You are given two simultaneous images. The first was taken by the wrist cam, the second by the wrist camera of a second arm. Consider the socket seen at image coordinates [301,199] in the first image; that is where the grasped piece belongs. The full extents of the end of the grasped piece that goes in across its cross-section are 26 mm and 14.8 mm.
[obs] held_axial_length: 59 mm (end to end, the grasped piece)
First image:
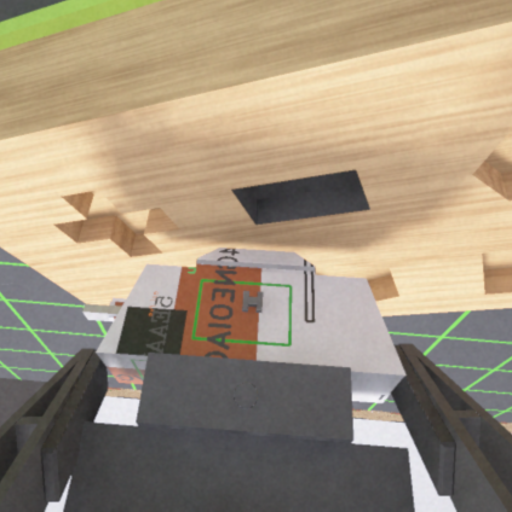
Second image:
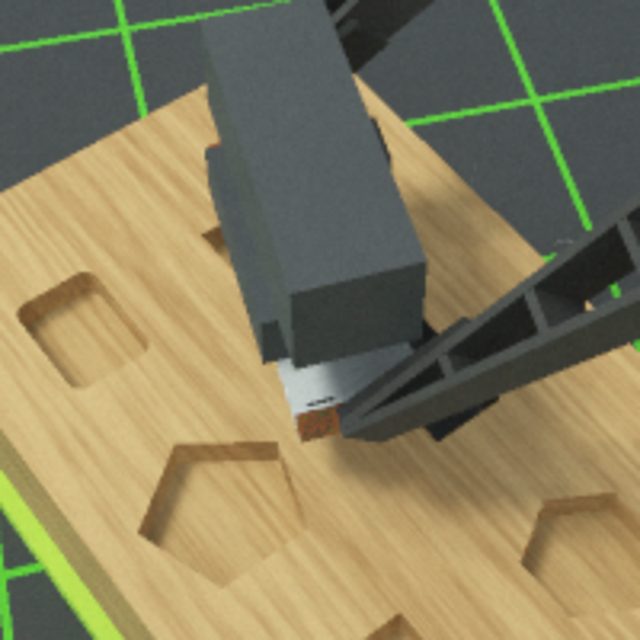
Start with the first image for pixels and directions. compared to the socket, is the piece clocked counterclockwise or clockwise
clockwise

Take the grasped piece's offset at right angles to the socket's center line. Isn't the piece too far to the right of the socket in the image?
No

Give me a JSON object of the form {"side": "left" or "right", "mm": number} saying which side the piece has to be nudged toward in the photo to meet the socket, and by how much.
{"side": "right", "mm": 9.4}

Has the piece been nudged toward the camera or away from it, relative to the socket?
Away from it

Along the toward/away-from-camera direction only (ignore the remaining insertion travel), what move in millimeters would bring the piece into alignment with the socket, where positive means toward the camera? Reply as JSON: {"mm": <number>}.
{"mm": 18.6}

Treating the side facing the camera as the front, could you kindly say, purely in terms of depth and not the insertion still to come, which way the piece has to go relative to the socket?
Toward the front
